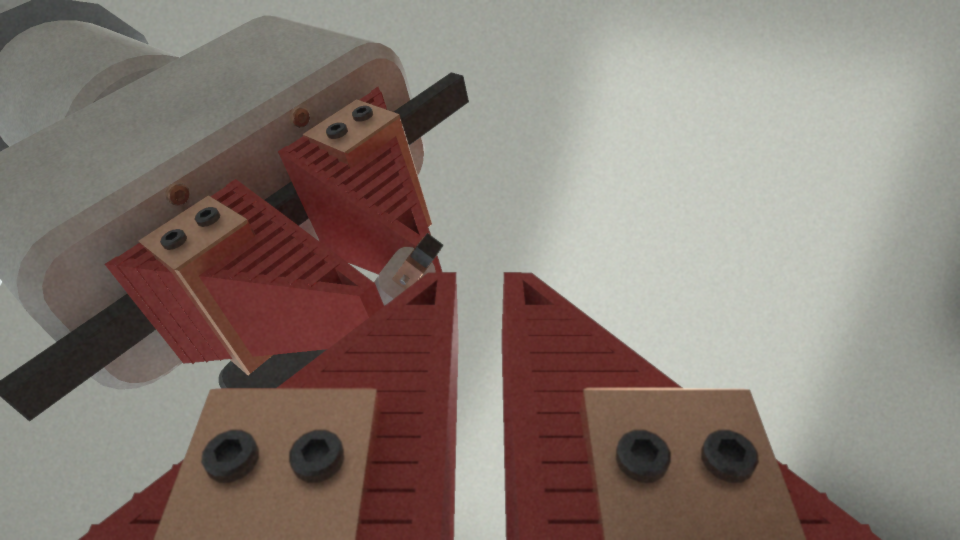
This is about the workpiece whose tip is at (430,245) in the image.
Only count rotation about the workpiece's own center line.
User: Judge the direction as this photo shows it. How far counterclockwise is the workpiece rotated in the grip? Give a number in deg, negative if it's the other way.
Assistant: 12

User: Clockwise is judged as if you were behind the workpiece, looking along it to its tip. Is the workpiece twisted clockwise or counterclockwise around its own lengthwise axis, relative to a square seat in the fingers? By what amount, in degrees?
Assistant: 12° clockwise
